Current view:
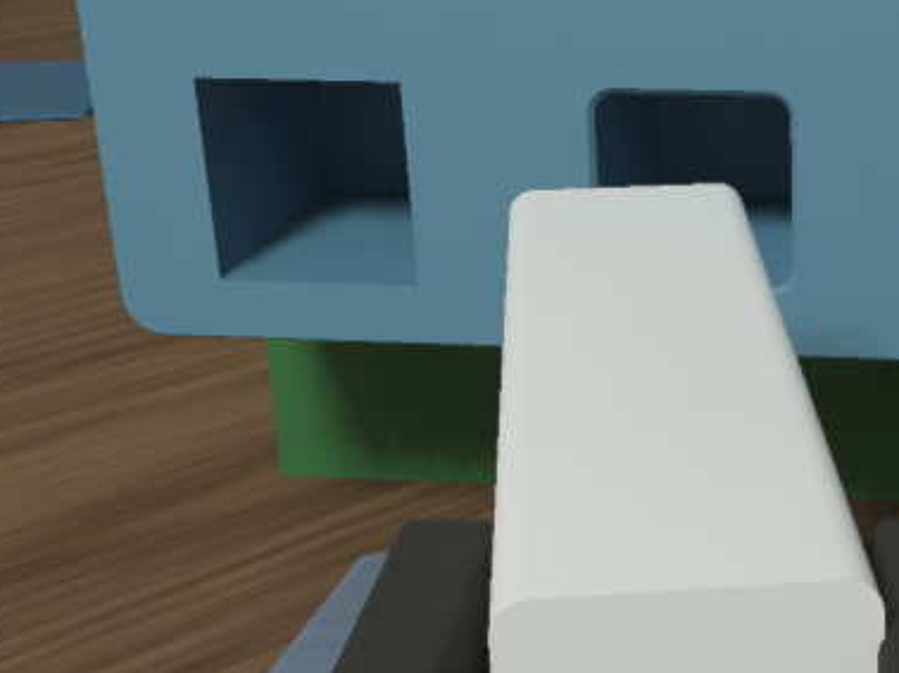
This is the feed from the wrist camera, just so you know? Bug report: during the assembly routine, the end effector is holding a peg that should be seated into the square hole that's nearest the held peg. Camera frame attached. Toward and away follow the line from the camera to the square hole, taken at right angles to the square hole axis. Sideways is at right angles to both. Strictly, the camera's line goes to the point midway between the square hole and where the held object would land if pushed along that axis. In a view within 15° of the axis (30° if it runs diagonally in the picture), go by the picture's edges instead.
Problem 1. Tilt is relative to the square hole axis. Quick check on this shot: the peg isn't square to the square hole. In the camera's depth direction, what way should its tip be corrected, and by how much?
Toward the camera, 7.7°
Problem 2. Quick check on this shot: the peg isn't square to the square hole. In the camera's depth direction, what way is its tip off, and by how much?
Away from the camera, 7.7°
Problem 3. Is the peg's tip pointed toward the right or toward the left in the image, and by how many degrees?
Toward the left, 11.3°
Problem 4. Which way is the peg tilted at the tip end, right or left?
Left
